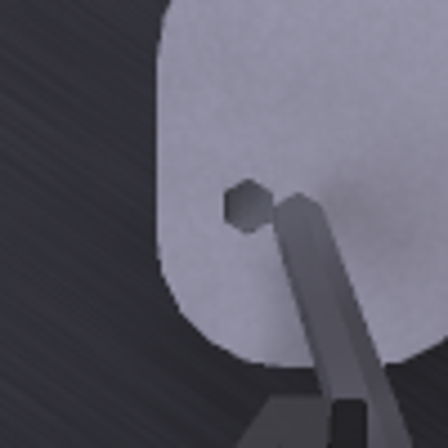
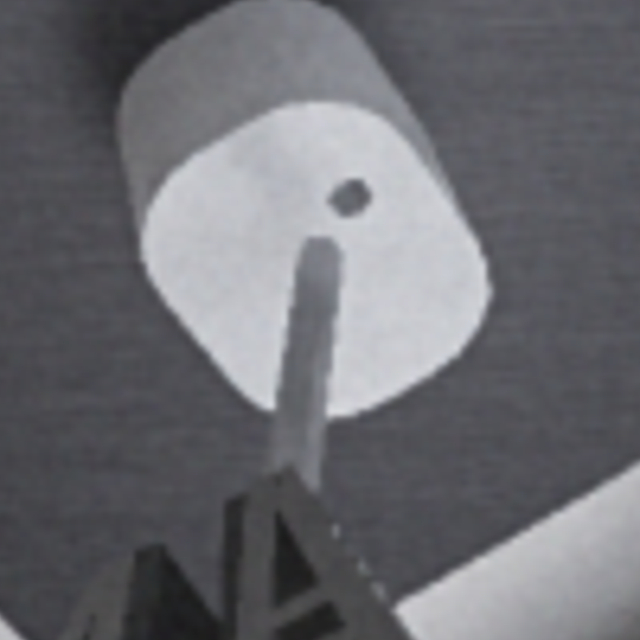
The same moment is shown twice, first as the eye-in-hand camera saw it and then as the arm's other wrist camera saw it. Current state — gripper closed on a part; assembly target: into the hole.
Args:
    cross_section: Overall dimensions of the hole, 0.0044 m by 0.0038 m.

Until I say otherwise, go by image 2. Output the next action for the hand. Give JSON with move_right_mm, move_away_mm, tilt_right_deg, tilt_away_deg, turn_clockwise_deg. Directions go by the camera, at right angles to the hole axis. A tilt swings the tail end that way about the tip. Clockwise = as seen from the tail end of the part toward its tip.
{"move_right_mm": 4.0, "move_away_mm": -0.5, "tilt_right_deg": 11, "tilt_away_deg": 11, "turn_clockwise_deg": 0}
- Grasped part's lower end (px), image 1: [297, 217]
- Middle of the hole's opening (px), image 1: [248, 206]
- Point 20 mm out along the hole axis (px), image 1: [228, 224]
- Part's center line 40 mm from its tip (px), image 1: [366, 420]
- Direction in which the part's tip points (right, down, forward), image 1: [-0.15, -0.13, 0.98]
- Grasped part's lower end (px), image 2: [321, 252]
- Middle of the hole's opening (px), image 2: [350, 198]
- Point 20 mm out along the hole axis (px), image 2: [399, 325]
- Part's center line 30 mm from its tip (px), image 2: [297, 429]
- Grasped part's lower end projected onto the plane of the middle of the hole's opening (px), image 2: [309, 218]
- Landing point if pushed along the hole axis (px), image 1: [300, 212]
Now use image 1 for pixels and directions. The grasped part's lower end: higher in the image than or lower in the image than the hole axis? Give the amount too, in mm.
0 mm
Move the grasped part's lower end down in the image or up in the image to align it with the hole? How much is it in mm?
0 mm
